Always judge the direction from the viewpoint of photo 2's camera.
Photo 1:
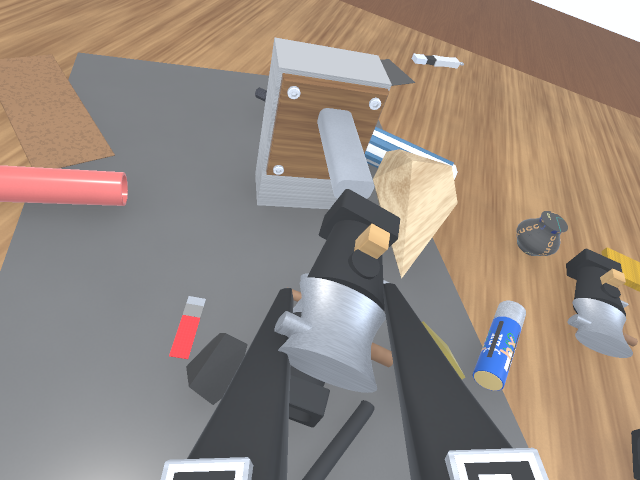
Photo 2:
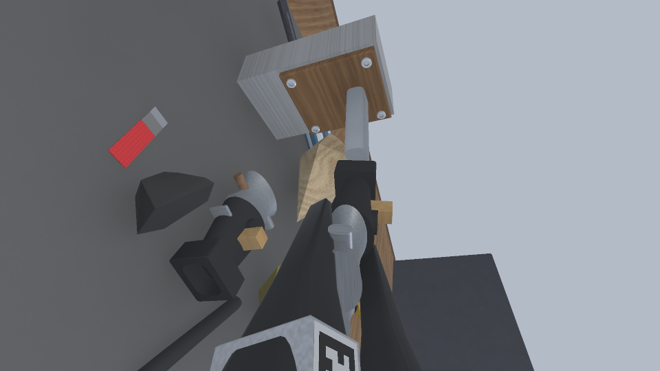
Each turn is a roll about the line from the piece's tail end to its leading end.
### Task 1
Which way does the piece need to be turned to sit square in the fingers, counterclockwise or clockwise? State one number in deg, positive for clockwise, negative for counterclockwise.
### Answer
-31
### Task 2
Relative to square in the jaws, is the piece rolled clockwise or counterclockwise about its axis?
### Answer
Clockwise
